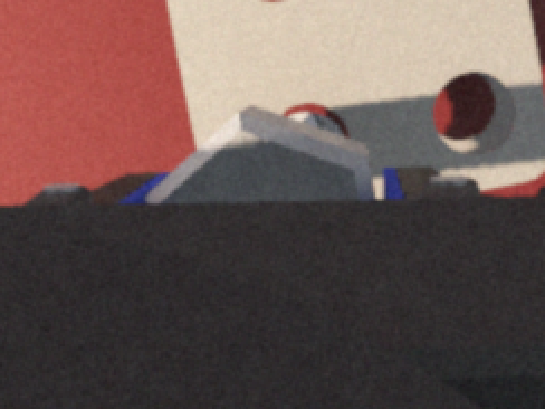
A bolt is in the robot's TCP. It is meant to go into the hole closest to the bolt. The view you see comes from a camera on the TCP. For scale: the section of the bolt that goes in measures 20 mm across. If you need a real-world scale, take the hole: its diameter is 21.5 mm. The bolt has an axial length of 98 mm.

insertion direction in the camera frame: [0.00, -0.15, 0.99]
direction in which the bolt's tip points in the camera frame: [0.00, -0.15, 0.99]
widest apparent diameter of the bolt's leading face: 72 px
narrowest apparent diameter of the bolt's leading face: 71 px
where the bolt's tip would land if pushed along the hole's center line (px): (308, 147)
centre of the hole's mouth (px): (308, 144)
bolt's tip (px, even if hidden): (307, 150)
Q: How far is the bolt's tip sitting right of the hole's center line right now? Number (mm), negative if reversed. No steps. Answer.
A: -0.1
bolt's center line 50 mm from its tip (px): (292, 184)
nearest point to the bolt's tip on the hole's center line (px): (307, 147)
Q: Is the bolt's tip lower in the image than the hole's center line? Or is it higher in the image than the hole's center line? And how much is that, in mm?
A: lower, 0.7 mm
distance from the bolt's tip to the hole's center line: 0.7 mm
